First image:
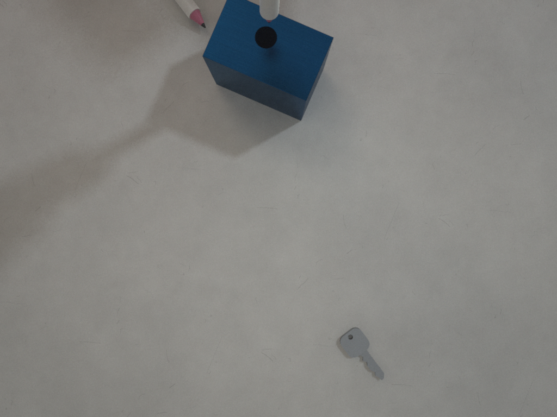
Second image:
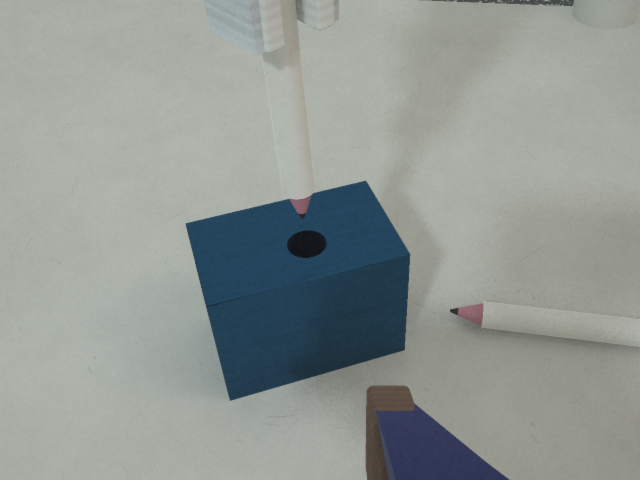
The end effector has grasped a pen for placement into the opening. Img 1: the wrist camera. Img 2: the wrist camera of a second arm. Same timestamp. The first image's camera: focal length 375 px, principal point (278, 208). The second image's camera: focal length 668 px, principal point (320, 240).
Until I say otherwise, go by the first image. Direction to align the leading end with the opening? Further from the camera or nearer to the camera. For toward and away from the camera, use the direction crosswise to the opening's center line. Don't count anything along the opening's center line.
Nearer
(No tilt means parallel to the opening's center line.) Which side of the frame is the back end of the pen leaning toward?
Right
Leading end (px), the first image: (269, 22)
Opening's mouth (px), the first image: (265, 37)
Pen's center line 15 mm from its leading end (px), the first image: (269, 8)
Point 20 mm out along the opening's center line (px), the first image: (264, 21)
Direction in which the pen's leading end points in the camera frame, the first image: [-0.04, 0.00, 1.00]
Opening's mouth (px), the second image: (306, 243)
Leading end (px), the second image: (302, 217)
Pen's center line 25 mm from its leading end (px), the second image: (294, 158)
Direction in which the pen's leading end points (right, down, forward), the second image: [0.08, 0.71, 0.70]
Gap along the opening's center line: 15.0 mm
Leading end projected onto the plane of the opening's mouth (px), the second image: (305, 250)
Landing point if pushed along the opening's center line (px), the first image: (269, 33)
